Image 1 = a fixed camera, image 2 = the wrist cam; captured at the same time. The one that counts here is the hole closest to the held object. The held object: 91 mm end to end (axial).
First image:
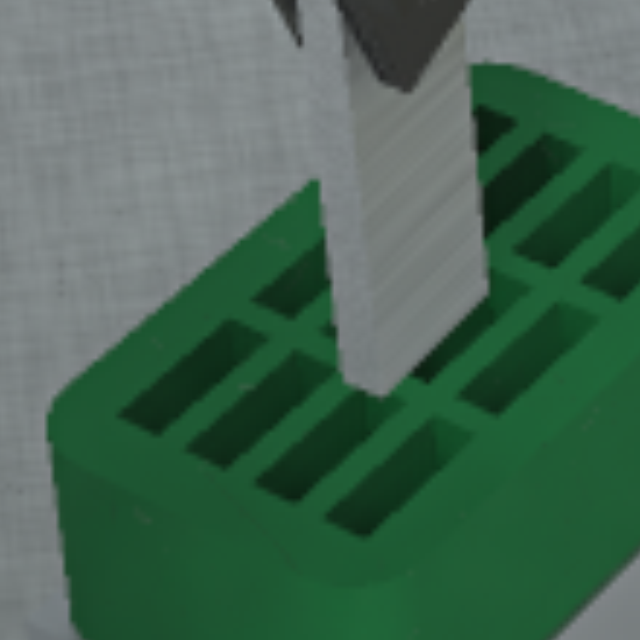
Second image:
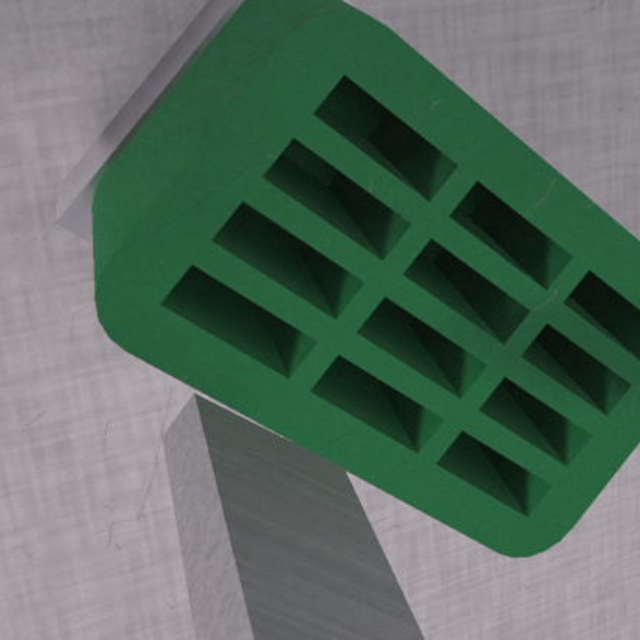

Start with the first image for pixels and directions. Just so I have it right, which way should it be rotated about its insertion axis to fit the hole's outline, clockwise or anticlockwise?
Clockwise

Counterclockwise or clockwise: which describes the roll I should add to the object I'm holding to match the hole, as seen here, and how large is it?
Clockwise, 2°.

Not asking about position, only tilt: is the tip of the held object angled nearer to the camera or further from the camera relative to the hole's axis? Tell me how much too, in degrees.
1° nearer

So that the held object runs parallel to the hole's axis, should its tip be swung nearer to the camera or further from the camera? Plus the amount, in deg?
1° further

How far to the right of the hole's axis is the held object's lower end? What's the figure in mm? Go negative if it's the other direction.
3

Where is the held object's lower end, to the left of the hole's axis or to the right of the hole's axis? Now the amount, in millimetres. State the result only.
3 mm right

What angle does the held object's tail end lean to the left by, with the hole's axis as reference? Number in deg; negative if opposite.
2

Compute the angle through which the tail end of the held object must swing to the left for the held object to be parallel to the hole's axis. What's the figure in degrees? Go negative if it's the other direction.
-2

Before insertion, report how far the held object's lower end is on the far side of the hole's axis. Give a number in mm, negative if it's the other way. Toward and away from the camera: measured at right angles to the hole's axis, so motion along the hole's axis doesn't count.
-3
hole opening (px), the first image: [400, 476]
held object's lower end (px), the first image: [416, 338]
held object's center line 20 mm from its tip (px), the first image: [404, 225]
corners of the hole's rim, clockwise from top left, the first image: [321, 517], [433, 414], [478, 435], [365, 539]
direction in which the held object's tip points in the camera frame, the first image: [0.06, 0.77, 0.63]
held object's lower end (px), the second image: [257, 452]
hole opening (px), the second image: [242, 323]
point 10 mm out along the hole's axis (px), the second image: [253, 355]
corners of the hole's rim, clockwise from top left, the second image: [191, 264], [318, 341], [288, 379], [159, 304]
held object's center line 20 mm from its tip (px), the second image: [291, 556]
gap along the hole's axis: 28 mm
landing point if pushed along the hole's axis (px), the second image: [225, 344]
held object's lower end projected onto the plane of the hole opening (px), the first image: [424, 487]

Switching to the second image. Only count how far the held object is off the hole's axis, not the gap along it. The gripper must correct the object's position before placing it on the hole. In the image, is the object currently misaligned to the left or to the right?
To the left

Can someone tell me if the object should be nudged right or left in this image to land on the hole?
It should be nudged right.
